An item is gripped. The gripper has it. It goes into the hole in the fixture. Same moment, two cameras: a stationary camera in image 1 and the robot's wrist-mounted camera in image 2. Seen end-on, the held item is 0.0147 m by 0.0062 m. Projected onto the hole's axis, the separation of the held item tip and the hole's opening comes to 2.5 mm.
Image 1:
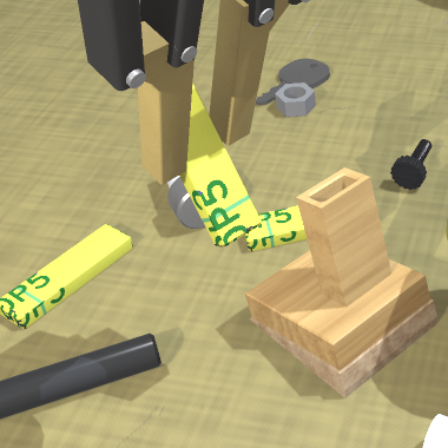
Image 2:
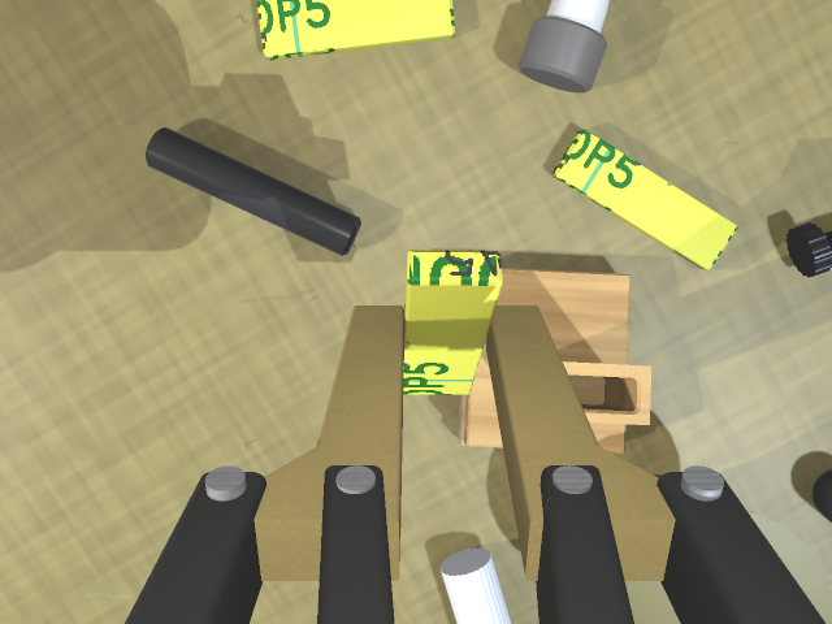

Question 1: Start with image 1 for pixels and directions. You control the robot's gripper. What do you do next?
Swing the item's back end 11° right and 19° toward the camera, pivoting on its tip. Roll it 3° clockwise, as seen from its back end. Shift the item 32 mm right and 18 mm away from the camera. Then push it straight in.

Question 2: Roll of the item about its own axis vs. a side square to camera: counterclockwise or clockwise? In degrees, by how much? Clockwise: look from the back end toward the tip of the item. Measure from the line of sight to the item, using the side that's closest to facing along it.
26° counterclockwise
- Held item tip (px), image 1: (240, 236)
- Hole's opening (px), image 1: (333, 187)
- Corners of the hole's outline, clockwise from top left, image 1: (307, 195), (343, 173), (358, 178), (322, 201)
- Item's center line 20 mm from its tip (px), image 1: (210, 176)
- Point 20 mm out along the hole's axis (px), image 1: (320, 132)
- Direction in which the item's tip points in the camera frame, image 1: [0.42, 0.90, 0.15]
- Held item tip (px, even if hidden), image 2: (435, 382)
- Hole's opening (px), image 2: (601, 393)
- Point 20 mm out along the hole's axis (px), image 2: (628, 396)
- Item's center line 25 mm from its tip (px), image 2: (443, 334)
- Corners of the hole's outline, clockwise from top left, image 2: (566, 374), (638, 378), (637, 411), (565, 408)
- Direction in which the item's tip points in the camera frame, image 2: [-0.03, 0.43, 0.90]
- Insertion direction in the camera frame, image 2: [-0.01, 0.06, 1.00]
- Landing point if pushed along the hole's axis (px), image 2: (434, 382)
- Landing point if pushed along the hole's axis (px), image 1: (242, 242)
